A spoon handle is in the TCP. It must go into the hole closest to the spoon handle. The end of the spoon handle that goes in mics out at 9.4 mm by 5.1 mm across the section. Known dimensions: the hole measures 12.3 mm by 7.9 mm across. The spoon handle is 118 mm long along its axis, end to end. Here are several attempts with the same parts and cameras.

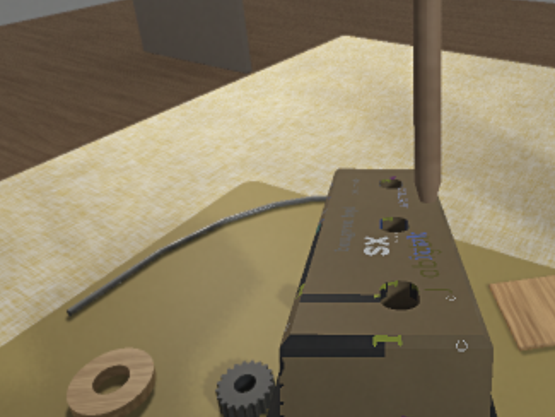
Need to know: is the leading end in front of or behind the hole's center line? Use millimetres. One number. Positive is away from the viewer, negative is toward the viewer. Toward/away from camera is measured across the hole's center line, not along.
0
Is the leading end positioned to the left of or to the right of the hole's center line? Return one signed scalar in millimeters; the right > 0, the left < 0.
5
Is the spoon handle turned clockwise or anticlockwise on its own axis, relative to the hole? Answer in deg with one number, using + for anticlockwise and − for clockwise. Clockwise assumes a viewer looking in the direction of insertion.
-5
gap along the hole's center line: 20 mm

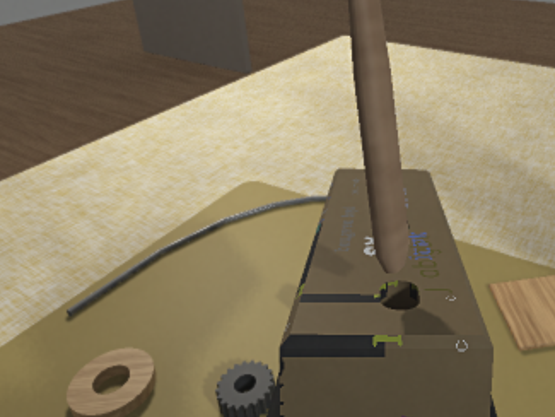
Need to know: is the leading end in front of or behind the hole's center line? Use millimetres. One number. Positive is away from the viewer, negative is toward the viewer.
-1
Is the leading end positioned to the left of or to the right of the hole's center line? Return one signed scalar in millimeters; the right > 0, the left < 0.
-1
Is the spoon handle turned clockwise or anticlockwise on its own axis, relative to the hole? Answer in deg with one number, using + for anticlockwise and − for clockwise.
-25
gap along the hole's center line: 6 mm

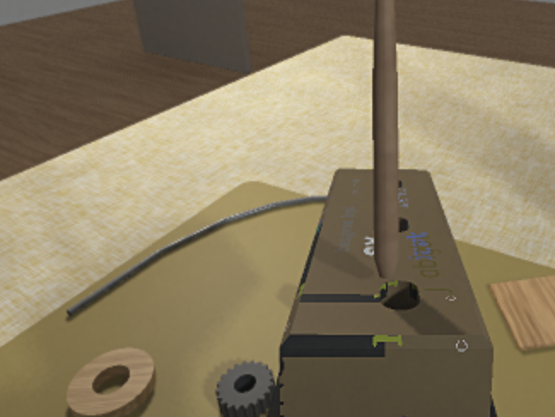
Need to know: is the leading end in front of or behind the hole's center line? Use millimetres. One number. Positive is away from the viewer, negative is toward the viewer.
4
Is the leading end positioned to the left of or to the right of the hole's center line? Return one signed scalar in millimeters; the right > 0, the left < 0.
-3
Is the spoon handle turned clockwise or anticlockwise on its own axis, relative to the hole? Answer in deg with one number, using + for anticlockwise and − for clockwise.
-1
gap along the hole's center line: 3 mm

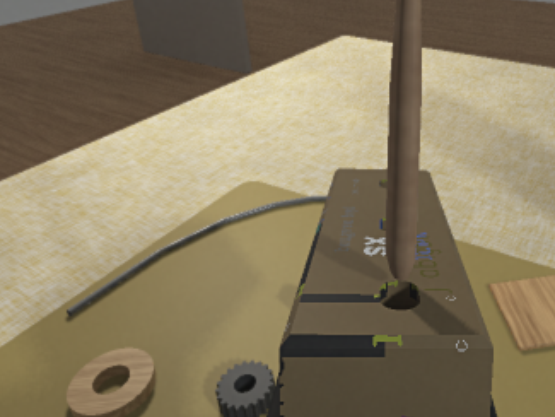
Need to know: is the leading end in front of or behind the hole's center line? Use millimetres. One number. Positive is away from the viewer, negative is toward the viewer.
4
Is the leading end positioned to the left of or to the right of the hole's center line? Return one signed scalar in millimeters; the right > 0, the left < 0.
0
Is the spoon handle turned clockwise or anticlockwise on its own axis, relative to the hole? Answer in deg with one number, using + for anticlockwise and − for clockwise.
14
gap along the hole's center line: 2 mm

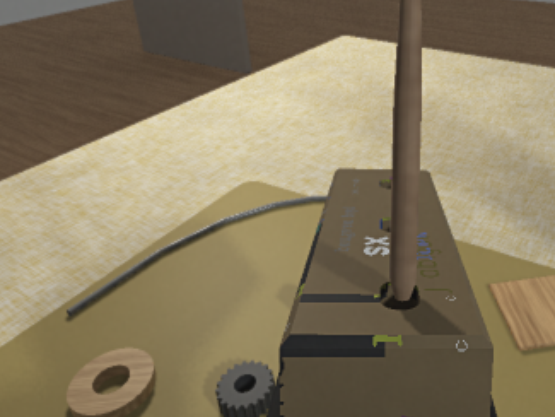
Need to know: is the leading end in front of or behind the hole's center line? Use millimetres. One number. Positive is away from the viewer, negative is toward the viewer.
-1
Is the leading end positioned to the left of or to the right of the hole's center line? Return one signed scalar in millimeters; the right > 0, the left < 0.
0
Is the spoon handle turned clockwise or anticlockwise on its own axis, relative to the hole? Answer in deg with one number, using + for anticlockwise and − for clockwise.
0
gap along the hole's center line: 1 mm

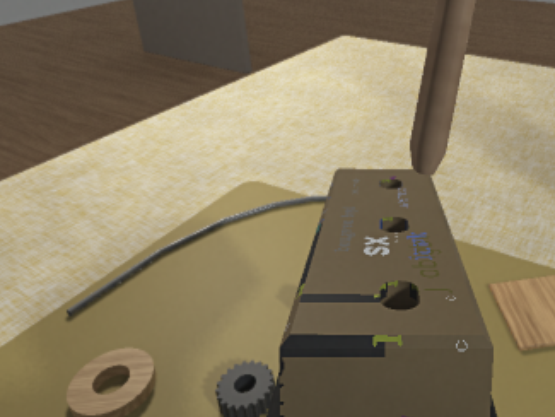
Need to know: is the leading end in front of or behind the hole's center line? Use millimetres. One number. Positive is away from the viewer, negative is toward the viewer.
-9
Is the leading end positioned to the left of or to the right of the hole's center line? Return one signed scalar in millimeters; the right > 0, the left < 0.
4
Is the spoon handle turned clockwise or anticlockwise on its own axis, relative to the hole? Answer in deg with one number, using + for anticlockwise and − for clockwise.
11
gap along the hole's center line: 28 mm

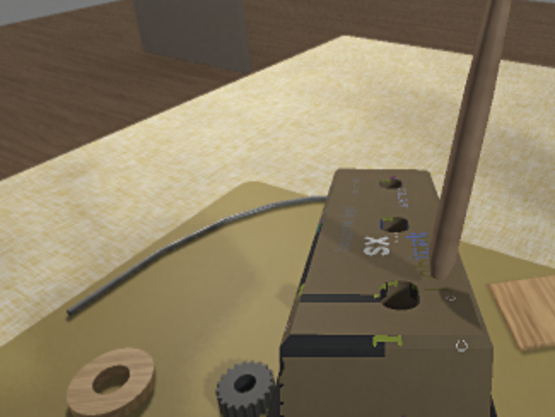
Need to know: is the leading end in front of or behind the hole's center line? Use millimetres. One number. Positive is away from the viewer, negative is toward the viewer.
4
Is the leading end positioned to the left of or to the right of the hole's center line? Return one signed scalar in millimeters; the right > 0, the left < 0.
8
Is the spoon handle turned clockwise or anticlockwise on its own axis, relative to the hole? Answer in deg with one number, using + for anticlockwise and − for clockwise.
-1
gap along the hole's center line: 3 mm

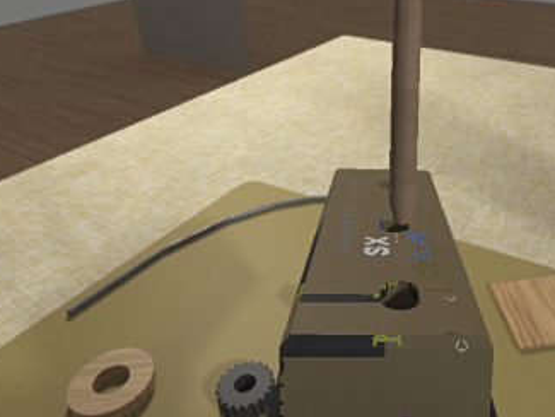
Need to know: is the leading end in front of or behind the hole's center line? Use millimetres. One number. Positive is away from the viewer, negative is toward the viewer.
0
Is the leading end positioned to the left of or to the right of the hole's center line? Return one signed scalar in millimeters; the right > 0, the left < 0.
0
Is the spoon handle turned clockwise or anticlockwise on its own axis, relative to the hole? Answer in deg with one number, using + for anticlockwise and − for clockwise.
0
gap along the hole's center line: 16 mm
